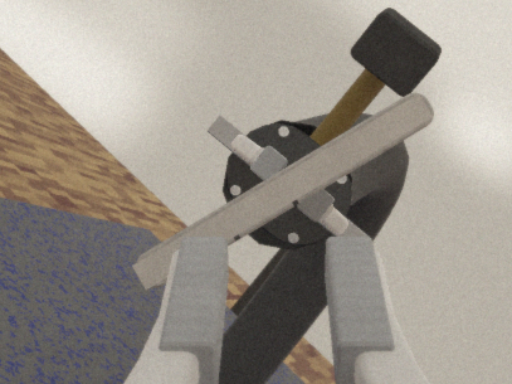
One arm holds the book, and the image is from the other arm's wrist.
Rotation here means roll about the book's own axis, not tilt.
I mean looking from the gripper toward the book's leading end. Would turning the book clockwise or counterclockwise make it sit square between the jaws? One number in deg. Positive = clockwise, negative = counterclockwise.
19.8

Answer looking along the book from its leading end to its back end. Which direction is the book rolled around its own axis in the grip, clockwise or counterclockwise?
clockwise
